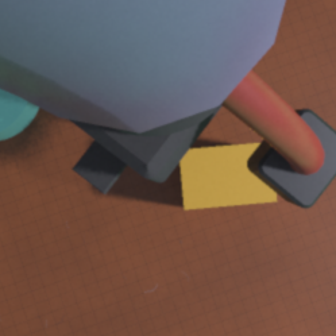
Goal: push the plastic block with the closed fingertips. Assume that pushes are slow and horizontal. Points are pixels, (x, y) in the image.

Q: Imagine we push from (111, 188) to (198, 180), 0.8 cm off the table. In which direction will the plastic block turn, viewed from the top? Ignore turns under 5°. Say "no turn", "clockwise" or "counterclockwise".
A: no turn
